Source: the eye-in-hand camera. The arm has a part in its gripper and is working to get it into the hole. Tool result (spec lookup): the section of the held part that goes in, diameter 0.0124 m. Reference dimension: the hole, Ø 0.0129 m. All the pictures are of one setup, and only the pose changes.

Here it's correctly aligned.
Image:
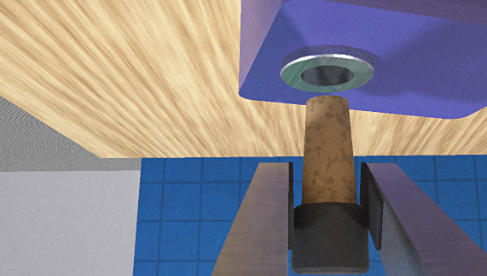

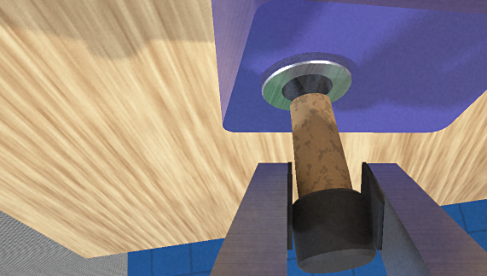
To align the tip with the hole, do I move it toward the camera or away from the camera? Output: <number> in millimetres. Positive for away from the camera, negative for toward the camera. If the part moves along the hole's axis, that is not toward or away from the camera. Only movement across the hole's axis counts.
0.2

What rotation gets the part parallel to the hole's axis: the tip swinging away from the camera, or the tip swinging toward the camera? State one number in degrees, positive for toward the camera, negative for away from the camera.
0

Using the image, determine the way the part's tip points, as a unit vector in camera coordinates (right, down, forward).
[-0.14, -0.90, 0.41]
